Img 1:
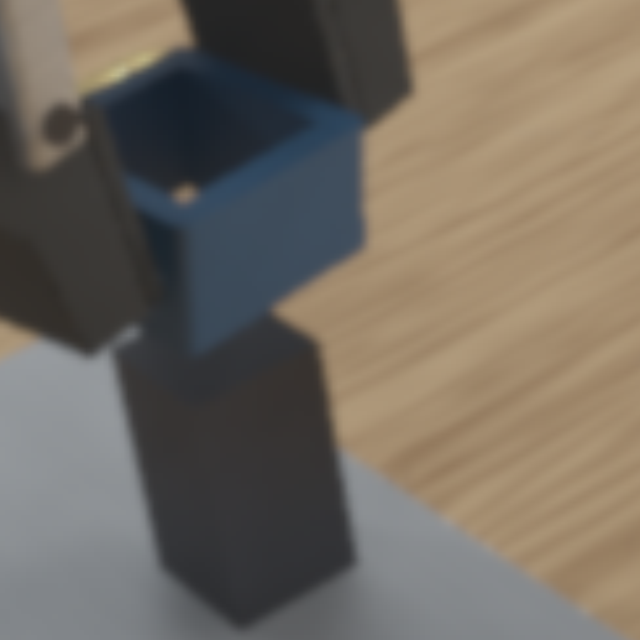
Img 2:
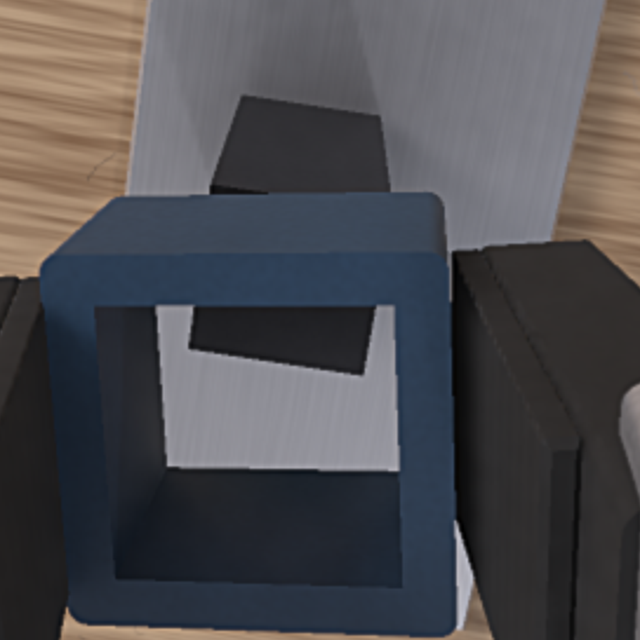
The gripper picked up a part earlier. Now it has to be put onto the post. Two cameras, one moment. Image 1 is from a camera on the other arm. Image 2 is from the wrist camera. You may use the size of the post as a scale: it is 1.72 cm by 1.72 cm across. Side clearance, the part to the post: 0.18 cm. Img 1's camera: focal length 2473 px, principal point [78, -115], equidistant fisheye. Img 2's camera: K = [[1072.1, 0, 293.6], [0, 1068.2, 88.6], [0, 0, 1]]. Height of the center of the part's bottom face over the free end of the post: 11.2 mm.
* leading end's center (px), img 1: [189, 257]
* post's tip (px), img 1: [213, 345]
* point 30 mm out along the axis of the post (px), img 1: [167, 114]
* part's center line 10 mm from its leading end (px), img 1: [184, 180]
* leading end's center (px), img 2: [279, 354]
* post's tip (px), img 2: [288, 282]
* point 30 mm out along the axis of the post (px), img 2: [267, 470]
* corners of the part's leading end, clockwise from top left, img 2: [105, 195], [443, 190], [452, 512], [128, 505]
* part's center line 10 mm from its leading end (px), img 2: [262, 407]
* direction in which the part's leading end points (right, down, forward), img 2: [0.12, -0.16, 0.98]
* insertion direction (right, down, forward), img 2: [0.04, -0.25, 0.97]
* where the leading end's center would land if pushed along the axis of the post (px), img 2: [285, 297]
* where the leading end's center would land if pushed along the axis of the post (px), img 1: [206, 339]

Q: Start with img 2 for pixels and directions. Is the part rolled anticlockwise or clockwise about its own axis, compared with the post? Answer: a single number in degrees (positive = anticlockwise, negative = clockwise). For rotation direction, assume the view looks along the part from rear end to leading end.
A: 11

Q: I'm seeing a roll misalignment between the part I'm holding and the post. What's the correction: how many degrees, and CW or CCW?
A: 11° CW

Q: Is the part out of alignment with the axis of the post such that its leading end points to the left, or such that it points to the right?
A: right

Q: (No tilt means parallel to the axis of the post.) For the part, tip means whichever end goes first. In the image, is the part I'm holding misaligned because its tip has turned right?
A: Yes

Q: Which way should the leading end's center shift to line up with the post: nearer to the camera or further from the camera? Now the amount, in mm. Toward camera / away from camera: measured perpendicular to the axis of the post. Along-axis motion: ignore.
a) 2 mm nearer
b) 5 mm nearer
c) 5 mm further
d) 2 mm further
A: a

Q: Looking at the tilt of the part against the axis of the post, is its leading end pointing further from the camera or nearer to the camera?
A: further

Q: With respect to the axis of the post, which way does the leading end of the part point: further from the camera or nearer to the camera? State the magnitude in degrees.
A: 5 degrees further
